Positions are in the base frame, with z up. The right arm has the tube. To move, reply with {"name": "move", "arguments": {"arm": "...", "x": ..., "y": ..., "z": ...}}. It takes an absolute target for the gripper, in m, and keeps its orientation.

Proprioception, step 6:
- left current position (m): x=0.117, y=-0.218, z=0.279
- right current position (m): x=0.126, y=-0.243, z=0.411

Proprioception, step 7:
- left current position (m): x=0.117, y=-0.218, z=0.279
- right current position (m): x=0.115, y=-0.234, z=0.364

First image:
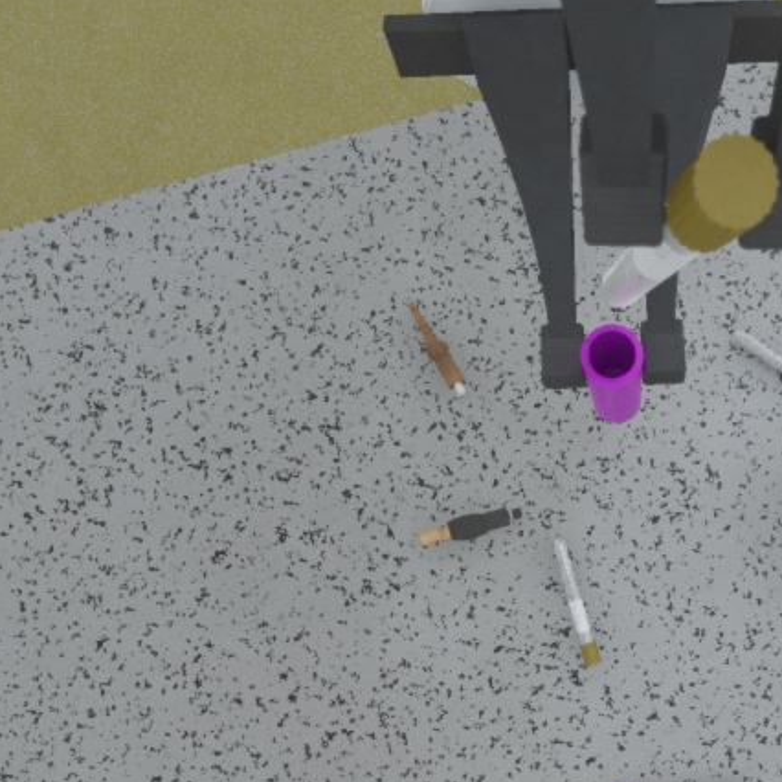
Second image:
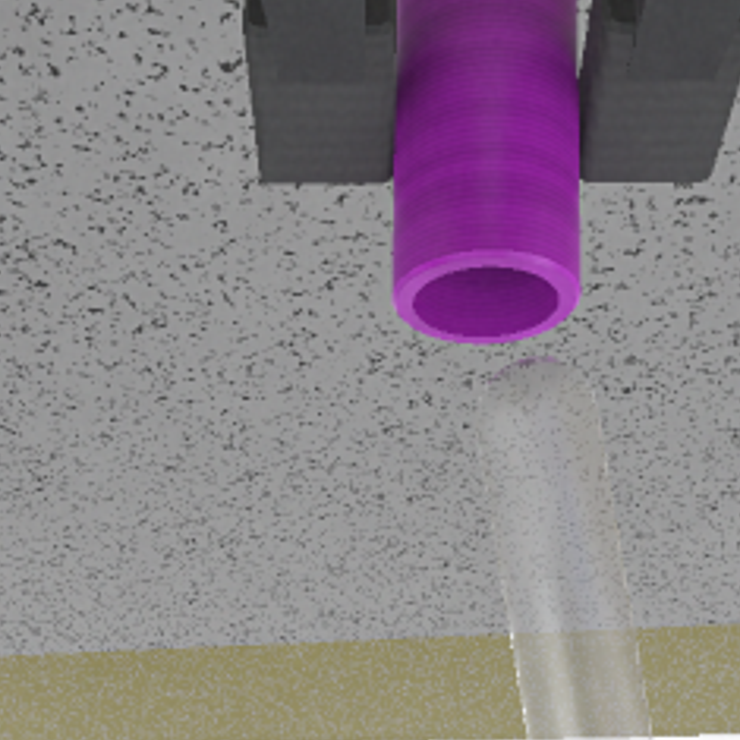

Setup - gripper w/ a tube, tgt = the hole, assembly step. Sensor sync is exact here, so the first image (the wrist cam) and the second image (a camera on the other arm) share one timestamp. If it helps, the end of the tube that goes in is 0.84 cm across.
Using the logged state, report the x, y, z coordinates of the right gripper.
x=0.115, y=-0.234, z=0.364
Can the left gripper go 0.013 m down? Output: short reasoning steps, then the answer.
Now at x=0.117, y=-0.218, z=0.279
Move by x=0.000, y=0.000, z=-0.013
x: 0.117 + 0.000 = 0.117
y: -0.218 + 0.000 = -0.218
z: 0.279 - 0.013 = 0.266
Final answer: {"name": "move", "arguments": {"arm": "left", "x": 0.117, "y": -0.218, "z": 0.266}}
